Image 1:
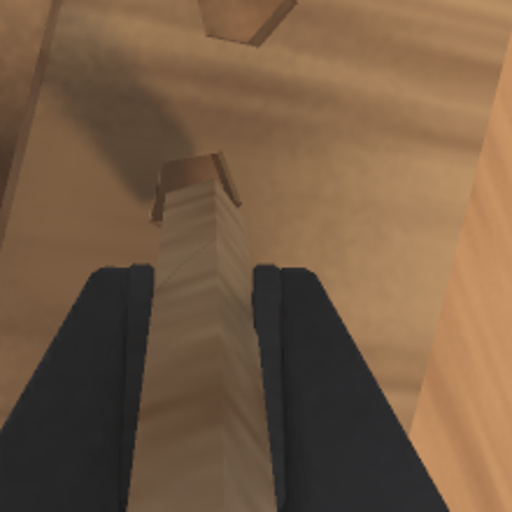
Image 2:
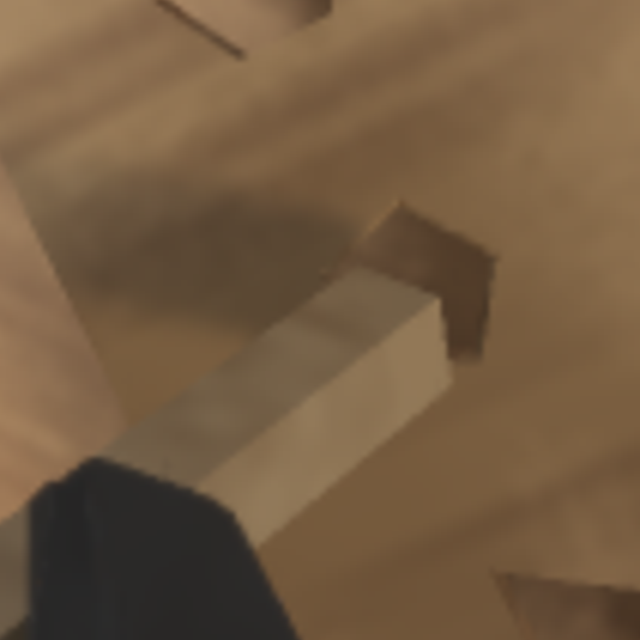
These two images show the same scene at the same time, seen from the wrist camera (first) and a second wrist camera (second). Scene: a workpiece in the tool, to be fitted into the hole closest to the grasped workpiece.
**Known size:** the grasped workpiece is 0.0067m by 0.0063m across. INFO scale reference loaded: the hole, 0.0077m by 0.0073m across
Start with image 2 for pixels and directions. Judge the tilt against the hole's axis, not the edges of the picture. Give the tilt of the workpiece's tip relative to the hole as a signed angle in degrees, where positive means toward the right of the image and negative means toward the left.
+20.1°
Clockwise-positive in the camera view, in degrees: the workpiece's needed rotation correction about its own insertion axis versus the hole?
13.9°
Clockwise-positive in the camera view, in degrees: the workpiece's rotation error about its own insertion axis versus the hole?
-13.9°
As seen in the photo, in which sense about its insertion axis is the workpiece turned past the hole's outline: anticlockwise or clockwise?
anticlockwise
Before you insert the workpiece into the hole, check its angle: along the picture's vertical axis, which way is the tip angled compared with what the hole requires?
Up
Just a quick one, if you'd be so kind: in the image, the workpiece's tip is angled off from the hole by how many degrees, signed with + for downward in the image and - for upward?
-12.3°
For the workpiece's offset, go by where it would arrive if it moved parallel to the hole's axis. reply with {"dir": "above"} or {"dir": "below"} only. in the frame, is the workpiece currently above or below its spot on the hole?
{"dir": "below"}
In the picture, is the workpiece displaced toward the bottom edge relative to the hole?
Yes
